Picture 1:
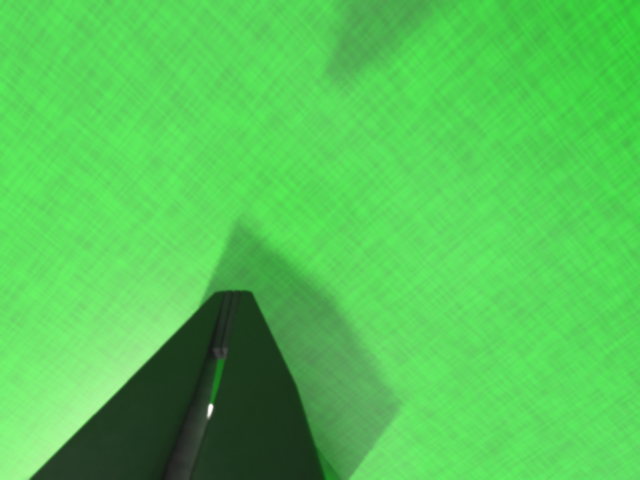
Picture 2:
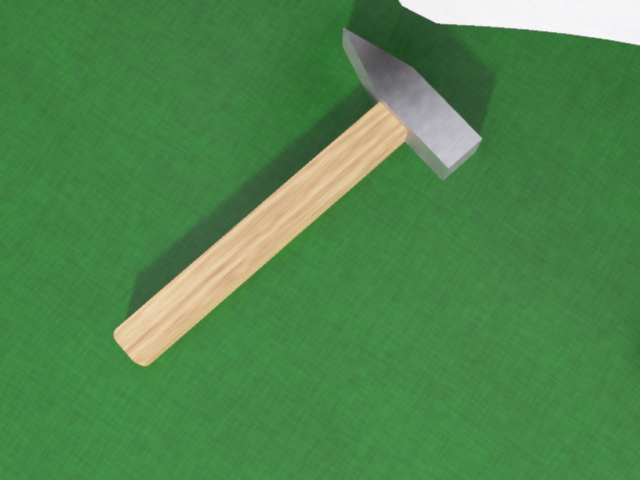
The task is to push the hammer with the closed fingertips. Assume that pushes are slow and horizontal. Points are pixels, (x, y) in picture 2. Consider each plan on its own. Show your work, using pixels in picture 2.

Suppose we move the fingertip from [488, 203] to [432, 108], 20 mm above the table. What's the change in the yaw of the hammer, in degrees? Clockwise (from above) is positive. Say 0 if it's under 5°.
Center of mass: [396, 123]
Looking along the push, its line passes 26 mm right of the center of mass.
Pushing on the right turns it counterclockwise.
Answer: -17

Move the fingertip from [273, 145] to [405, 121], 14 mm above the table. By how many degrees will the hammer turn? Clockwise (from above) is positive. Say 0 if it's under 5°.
Center of mass: [396, 123]
Looking along the push, its line passes 1 mm left of the center of mass.
The fingertip meets that side 59° from head-on, so it slides along it, and the force ends up right of the center of mass.
That turns it counterclockwise.
Answer: -25

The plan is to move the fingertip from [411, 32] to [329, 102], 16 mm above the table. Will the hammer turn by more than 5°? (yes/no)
Center of mass: [396, 123]
Looking along the push, its line passes 41 mm right of the center of mass.
Pushing on the right turns it counterclockwise.
Answer: yes

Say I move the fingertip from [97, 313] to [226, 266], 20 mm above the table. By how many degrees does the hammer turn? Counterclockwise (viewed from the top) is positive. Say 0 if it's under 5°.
Center of mass: [396, 123]
Looking along the push, its line passes 54 mm right of the center of mass.
Pushing on the right turns it counterclockwise.
Answer: 9
